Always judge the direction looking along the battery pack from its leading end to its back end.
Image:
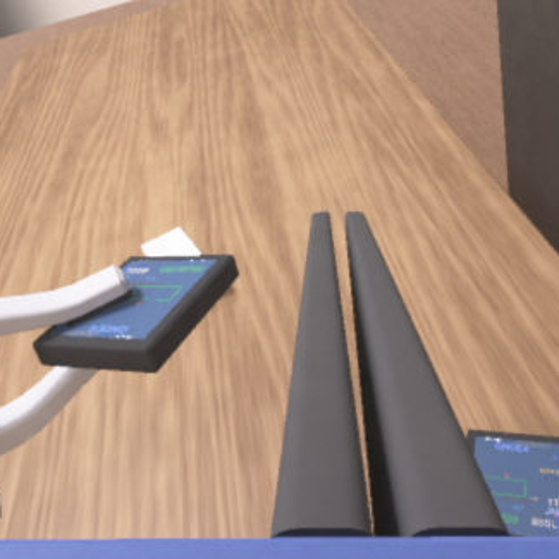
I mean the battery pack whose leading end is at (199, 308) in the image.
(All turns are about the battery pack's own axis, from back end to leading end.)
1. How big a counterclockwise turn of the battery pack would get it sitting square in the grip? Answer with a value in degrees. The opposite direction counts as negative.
10

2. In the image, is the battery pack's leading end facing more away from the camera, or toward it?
Toward
